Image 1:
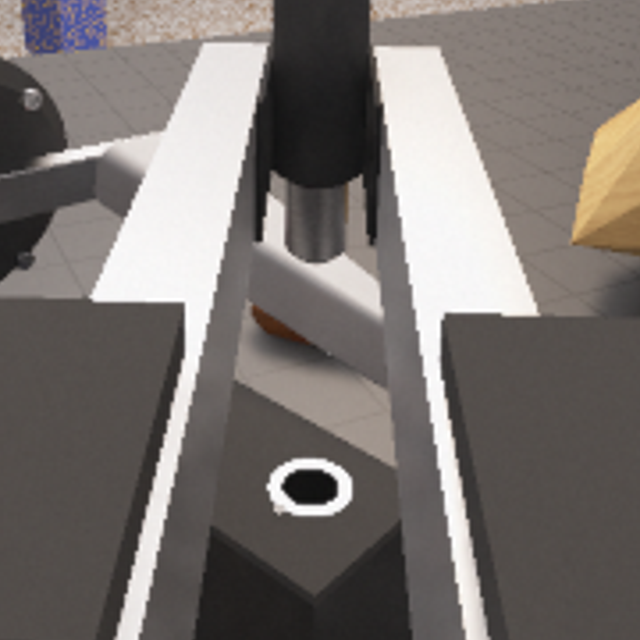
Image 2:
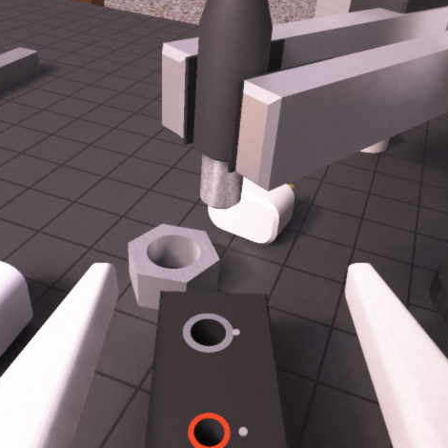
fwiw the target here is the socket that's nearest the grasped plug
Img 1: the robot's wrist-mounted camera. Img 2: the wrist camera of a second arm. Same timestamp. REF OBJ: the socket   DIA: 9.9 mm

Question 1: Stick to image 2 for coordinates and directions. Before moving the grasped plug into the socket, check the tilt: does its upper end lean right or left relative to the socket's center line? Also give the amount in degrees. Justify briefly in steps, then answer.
Lower end at [220, 201]
30 mm back along its center line: [232, 69]
If it were straight, that would be at [231, 69]
The difference has a component of 0.7 px right
At about 5.31 px/mm, that's 0.7 / 5.31 = 0.1 mm
Its upper end leans asin(0.1 / 30) = 0° that way
Answer: 0°

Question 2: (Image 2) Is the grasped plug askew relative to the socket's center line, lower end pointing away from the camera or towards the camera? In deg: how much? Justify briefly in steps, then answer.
If it were straight, the grasped plug would be seen about 57° from end-on
It's seen about 56° from end-on
Its upper end leans 57 - 56 = 1° towards the camera, so its lower end points away from the camera
Answer: 1° away
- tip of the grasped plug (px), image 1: [315, 254]
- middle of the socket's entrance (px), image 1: [310, 486]
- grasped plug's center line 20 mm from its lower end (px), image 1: [318, 128]
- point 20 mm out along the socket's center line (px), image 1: [313, 386]
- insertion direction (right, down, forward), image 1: [-0.01, 0.92, 0.39]
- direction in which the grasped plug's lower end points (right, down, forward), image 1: [-0.01, 0.92, 0.39]
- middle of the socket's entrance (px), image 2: [208, 332]
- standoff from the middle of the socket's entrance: 43.5 mm
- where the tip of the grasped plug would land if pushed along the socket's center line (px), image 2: [209, 332]
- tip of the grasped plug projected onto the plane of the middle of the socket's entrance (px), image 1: [308, 486]

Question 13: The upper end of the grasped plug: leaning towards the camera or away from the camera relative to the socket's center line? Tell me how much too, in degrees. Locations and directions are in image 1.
0°
